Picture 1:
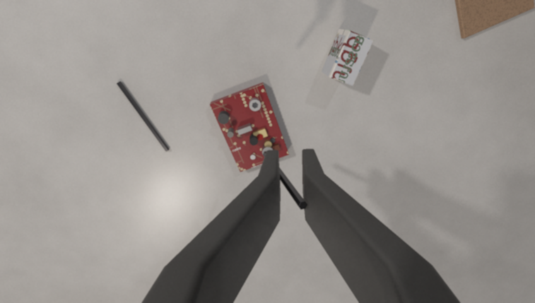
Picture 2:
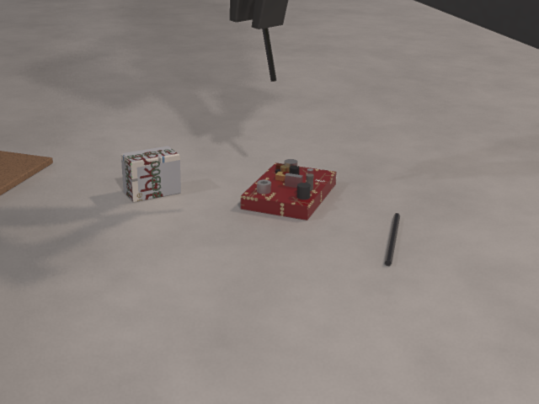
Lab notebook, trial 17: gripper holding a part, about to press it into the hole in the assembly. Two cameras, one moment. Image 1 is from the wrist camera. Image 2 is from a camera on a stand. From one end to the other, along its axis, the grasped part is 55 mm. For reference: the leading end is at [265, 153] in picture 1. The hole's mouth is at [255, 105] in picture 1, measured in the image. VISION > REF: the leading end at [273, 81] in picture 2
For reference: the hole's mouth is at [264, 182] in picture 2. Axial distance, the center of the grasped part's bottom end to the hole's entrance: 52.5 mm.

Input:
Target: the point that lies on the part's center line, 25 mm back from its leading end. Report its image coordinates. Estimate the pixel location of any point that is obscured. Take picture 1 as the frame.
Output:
[279, 172]

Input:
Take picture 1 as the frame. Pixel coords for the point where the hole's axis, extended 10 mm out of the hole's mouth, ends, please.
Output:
[255, 109]

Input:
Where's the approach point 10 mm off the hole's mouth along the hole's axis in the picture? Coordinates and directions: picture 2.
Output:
[264, 164]

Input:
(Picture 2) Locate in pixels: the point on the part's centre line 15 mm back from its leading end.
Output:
[269, 52]

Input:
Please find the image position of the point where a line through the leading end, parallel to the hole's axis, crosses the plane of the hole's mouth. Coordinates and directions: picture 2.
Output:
[272, 175]

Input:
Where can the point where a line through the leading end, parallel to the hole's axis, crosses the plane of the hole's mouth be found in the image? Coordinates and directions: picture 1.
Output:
[261, 121]

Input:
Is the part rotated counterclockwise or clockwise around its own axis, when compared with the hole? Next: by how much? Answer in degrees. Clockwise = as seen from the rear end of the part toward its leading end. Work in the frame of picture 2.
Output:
Can't tell exactly from this view: probably between 24° clockwise and 20° counterclockwise. I'd look again from closer, or from another side.

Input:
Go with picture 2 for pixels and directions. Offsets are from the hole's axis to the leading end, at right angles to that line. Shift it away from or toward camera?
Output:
Toward

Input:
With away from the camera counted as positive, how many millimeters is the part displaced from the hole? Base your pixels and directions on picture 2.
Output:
10.9 mm

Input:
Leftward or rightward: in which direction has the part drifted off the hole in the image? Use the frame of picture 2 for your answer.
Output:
Rightward

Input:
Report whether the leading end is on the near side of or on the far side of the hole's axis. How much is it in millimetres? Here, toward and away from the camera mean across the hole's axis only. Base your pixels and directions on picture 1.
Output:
11.5 mm to the far side
